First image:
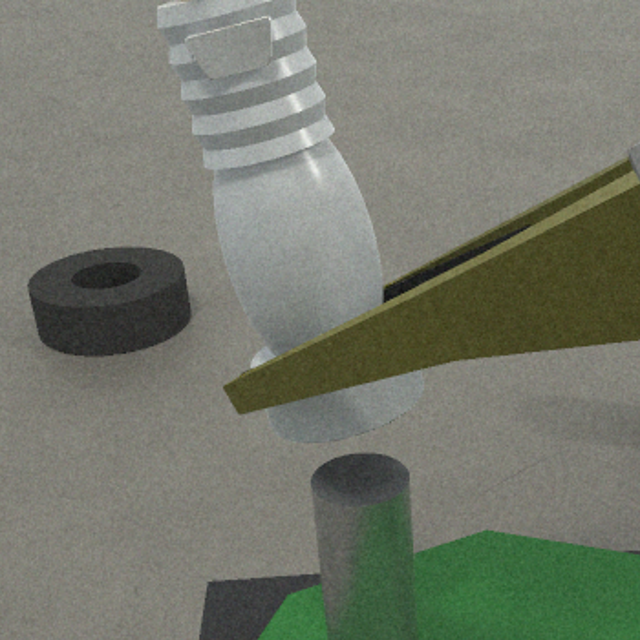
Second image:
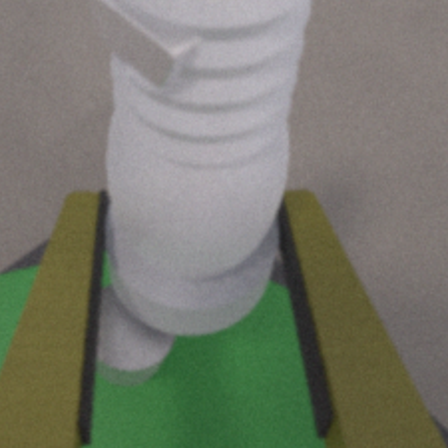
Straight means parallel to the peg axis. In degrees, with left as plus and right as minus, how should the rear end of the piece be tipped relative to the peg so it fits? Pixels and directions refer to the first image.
-11.2°
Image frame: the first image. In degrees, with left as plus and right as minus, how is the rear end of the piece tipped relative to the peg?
+11.2°
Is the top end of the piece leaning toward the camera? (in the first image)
No
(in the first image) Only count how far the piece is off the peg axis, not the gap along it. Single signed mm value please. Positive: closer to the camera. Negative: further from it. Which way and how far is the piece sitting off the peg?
-11.4
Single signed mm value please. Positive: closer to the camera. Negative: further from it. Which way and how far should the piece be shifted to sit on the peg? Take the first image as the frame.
11.4
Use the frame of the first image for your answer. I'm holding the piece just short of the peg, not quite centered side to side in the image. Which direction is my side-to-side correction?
Rightward.
